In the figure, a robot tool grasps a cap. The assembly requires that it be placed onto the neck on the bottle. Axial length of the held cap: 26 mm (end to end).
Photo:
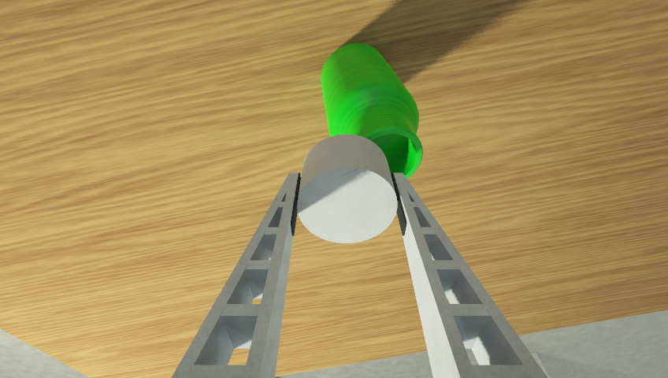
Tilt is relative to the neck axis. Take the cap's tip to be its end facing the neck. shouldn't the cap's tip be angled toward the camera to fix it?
yes
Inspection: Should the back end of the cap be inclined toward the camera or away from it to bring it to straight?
The back end should be inclined 3° away from the camera.
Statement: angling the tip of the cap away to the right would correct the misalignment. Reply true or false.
false
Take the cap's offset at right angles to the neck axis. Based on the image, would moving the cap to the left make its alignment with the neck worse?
Yes
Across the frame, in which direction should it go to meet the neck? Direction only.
right
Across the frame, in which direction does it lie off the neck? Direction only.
left
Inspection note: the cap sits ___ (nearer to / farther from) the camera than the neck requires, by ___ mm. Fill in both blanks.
Nearer to, 8.2 mm
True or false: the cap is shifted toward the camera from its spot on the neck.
True
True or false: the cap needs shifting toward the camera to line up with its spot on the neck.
False
